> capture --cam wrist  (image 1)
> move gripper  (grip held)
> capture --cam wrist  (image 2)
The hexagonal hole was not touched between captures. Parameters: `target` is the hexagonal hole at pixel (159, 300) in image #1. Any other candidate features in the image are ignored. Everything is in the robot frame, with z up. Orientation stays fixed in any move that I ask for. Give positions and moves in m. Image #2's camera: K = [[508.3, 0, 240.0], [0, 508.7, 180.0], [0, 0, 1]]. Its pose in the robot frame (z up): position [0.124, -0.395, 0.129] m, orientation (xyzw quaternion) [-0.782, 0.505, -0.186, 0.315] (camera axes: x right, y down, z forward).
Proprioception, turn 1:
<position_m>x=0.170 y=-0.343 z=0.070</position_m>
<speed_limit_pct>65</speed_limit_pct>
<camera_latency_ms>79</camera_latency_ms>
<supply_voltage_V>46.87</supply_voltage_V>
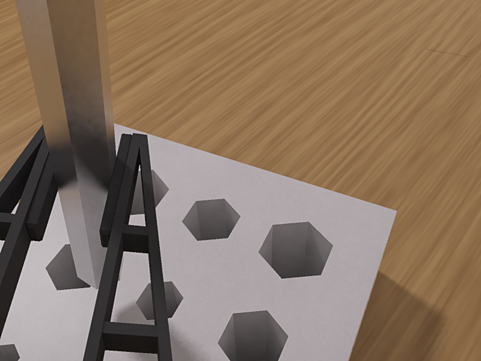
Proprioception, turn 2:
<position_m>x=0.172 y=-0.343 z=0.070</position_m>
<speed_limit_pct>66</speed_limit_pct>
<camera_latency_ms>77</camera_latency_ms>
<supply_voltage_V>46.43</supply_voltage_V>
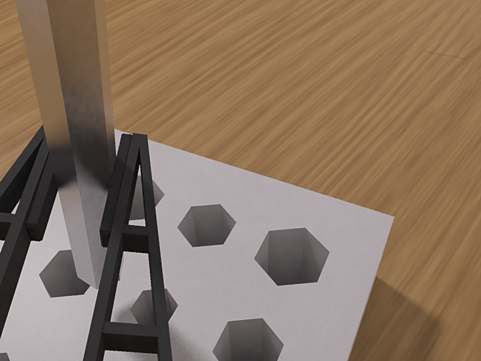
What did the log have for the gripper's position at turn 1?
x=0.170 y=-0.343 z=0.070

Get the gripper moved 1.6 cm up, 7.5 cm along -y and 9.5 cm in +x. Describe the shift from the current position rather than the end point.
x=0.095 y=-0.075 z=0.016
